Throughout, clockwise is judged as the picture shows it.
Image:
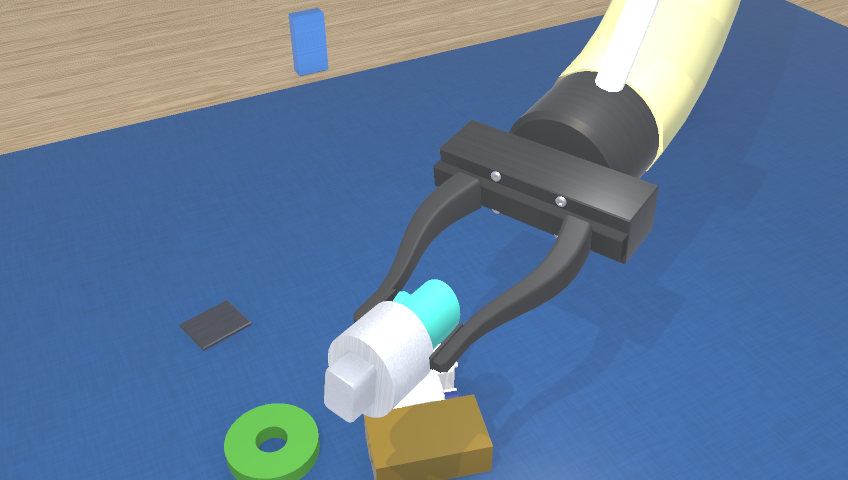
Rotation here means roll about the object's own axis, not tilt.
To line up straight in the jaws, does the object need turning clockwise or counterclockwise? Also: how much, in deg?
counterclockwise, 6°
